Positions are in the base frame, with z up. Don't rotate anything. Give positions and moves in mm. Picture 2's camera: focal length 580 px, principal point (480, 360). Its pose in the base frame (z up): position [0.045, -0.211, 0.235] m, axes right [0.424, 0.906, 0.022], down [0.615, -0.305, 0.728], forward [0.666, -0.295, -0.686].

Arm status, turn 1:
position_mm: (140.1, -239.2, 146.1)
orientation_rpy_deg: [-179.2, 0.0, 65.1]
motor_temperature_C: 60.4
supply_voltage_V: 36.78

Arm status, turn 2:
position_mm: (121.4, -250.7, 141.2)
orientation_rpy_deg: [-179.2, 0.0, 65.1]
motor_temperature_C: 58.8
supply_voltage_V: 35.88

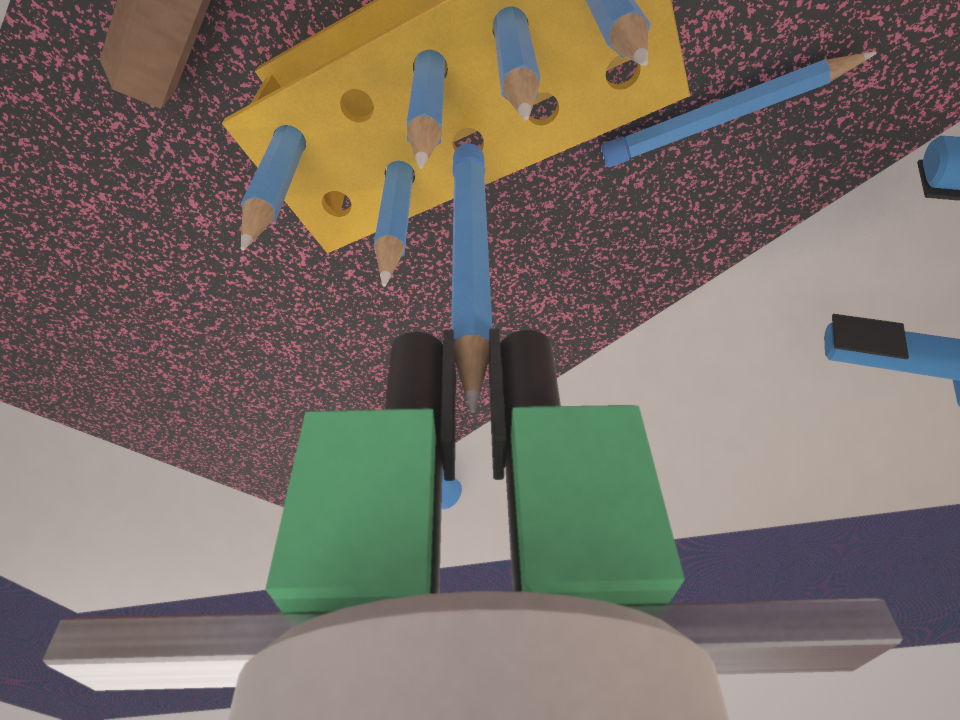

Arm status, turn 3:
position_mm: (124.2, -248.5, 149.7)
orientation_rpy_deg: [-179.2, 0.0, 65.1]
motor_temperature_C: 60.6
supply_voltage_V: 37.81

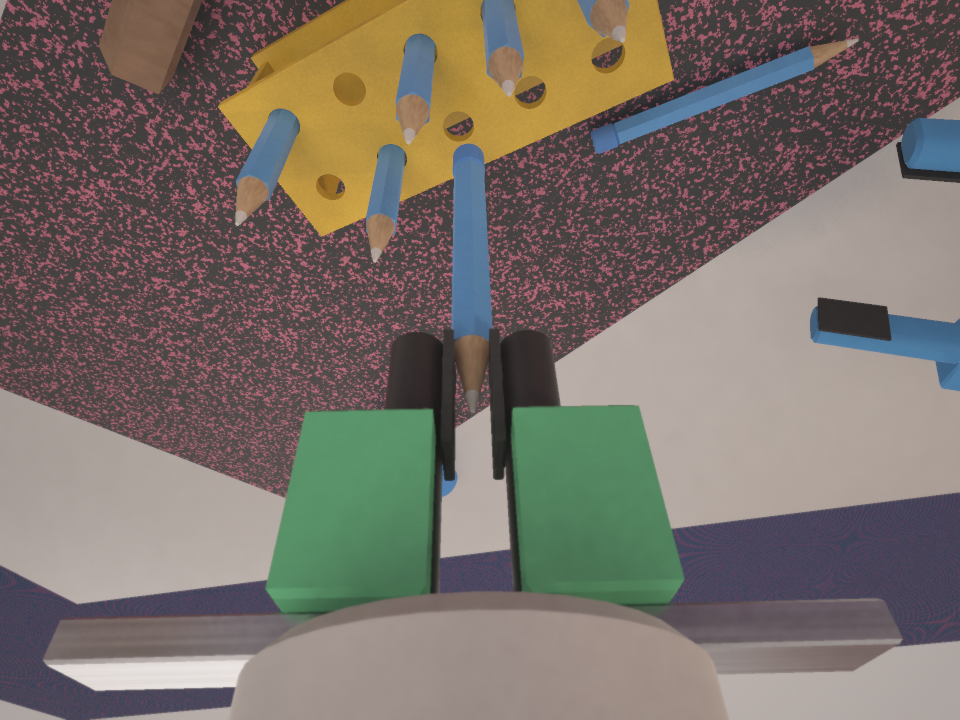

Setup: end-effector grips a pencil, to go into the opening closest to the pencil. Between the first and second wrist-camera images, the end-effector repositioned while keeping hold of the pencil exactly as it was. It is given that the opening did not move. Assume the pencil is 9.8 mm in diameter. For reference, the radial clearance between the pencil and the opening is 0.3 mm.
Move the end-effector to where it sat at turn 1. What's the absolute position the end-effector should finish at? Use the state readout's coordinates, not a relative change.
(140.1, -239.2, 146.1)
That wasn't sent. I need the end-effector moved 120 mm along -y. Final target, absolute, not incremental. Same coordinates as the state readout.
(124.2, -368.5, 149.7)
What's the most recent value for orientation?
[-179.2, 0.0, 65.1]
